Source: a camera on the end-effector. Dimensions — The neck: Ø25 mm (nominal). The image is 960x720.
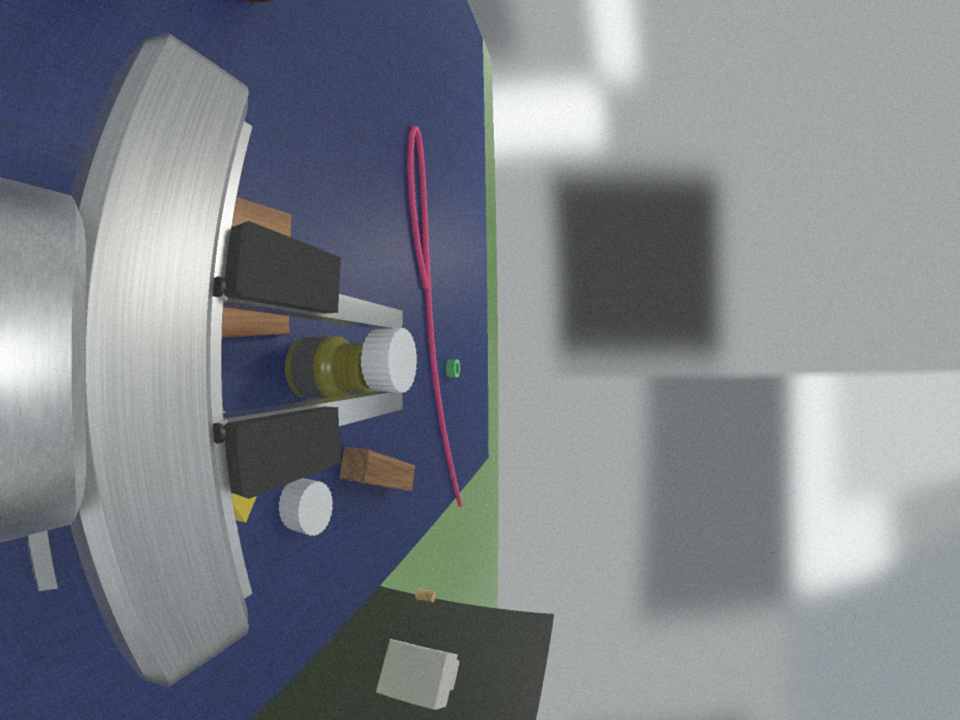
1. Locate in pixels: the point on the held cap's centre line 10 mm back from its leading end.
(396, 360)

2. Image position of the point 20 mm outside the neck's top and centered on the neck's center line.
(406, 368)

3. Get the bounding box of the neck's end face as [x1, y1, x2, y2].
[357, 343, 381, 392]

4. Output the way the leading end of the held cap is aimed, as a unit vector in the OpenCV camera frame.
[-0.97, 0.00, 0.25]

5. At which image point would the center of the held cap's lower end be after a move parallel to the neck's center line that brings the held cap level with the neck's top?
(365, 360)

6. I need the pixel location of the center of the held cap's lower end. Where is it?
(377, 360)

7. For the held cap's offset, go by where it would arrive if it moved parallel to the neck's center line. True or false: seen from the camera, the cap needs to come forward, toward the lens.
False

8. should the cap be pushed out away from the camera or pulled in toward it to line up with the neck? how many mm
pushed out away from the camera, 4.7 mm

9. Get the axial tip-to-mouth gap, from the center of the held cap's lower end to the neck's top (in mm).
7.1 mm

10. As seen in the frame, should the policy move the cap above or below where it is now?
Below

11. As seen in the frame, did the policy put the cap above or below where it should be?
Above

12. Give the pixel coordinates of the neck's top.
(370, 368)

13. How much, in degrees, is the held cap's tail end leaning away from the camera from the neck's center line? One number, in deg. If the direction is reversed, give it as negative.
0
